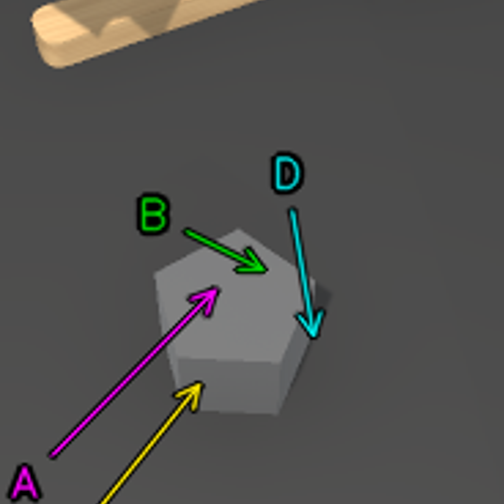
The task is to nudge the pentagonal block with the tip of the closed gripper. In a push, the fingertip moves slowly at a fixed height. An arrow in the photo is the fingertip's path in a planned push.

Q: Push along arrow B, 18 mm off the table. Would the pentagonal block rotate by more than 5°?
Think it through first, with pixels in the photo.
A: The push goes from [186, 231] to [262, 269].
In the photo, it goes mostly right.
The center of mass is at [233, 327].
The push's line passes above the center of mass.
Pushing right, above the center of mass, turns it clockwise.
Answer: Yes
